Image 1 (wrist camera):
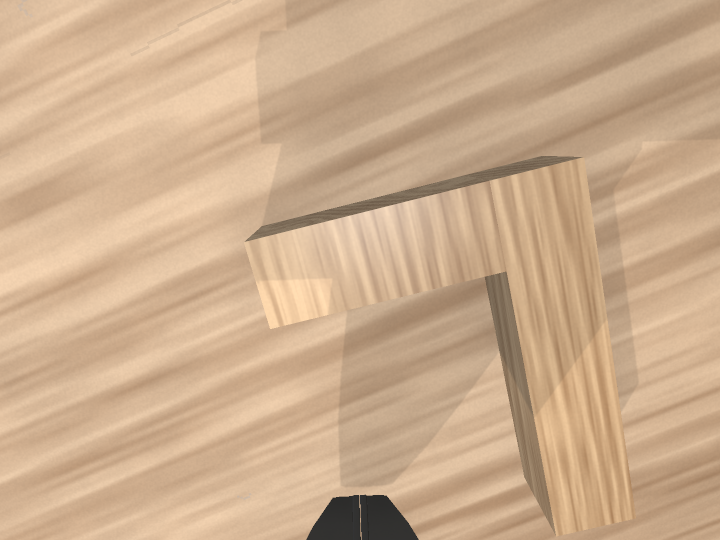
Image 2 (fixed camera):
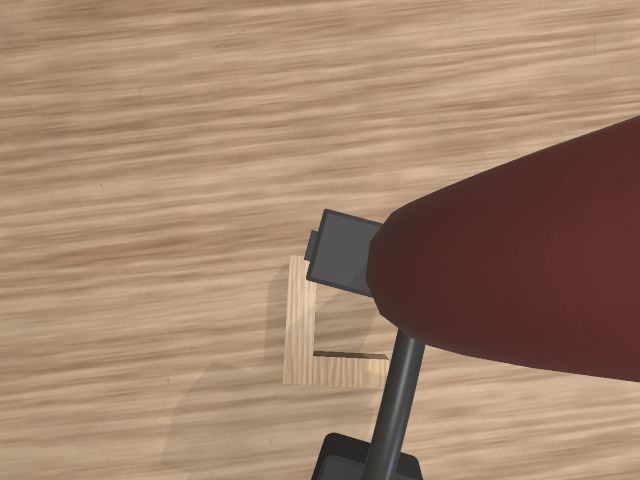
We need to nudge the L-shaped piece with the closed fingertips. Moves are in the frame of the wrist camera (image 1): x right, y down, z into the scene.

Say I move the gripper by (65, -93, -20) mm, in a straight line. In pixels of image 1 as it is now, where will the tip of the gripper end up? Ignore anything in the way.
(592, 202)

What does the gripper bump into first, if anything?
The L-shaped piece

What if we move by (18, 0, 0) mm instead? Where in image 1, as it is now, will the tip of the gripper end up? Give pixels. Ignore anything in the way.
(417, 502)

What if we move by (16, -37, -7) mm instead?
(411, 392)
